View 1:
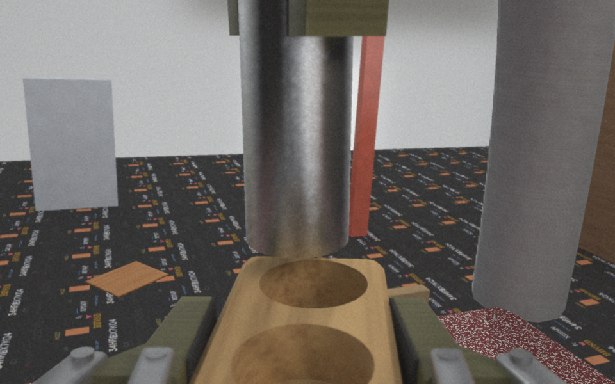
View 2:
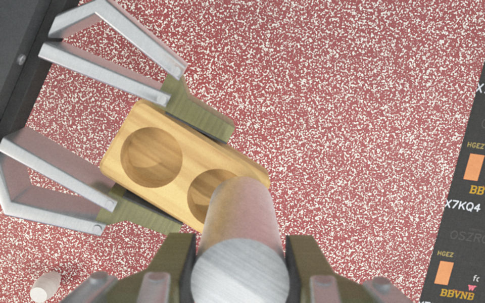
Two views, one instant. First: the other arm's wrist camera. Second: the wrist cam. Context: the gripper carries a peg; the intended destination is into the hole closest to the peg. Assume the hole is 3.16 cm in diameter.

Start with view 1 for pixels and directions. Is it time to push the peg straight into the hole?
No. Shift the peg 5 mm right and 11 mm closer to the camera. Then guide it straight in.
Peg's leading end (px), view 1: [297, 237]
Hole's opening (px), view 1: [313, 281]
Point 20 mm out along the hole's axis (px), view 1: [313, 217]
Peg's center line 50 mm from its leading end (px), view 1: [296, 71]
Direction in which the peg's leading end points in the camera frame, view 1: [0.00, 0.96, 0.29]
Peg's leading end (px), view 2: [241, 206]
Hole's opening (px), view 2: [217, 198]
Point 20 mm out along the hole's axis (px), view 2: [215, 211]
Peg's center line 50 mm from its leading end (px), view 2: [240, 250]
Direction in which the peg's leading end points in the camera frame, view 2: [0.01, -0.20, 0.98]
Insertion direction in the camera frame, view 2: [0.01, -0.20, 0.98]
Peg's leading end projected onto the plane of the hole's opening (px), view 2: [241, 201]
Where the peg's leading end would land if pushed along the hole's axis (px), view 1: [297, 265]
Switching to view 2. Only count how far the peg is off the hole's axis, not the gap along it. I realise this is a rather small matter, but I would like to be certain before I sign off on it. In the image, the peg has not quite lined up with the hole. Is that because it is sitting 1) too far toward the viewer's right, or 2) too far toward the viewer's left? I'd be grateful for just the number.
1
